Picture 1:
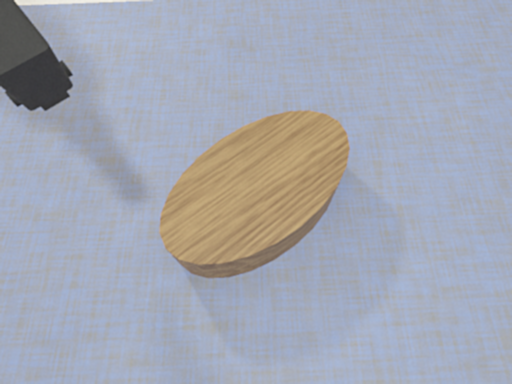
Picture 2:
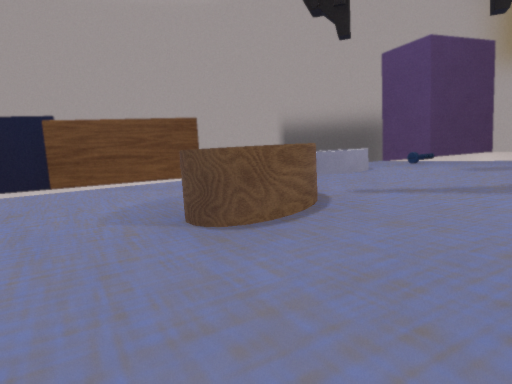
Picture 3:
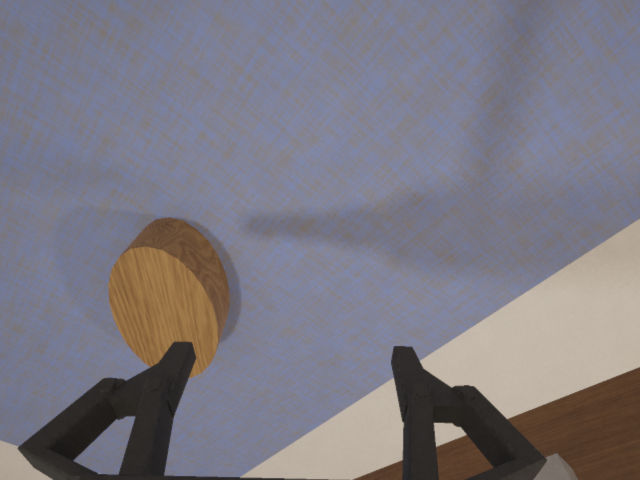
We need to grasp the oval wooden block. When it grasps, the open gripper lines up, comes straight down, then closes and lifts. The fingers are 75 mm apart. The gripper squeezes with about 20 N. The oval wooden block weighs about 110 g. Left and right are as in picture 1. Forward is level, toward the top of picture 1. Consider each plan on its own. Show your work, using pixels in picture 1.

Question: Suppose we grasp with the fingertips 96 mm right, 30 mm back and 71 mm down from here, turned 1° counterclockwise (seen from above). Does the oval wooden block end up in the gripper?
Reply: Open fingertips: [214, 140] and [311, 237]
Their height above the table: 27 mm
Way in: clear.
The fingers overlap it by 6 mm from their tips.
Width at the pads: 63 mm
Once gripped, the pads press on it head-on.
Weight: about 110 g
Center of mass: [259, 193], 0 mm horizontally from the middle of where it's gripped
The pads can hold that.
Answer: Yes

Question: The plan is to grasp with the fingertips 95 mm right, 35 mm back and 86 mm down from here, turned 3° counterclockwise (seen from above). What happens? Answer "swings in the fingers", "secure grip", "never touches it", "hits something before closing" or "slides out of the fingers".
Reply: Open fingertips: [213, 162] and [308, 252]
Their height above the table: 11 mm
Way in: clear.
The fingers overlap it by 21 mm from their tips.
Width at the pads: 63 mm
Once gripped, the pads press on it head-on.
Weight: about 110 g
Center of mass: [259, 193], 4 mm horizontally from the middle of where it's gripped
The pads can hold that.
Answer: secure grip
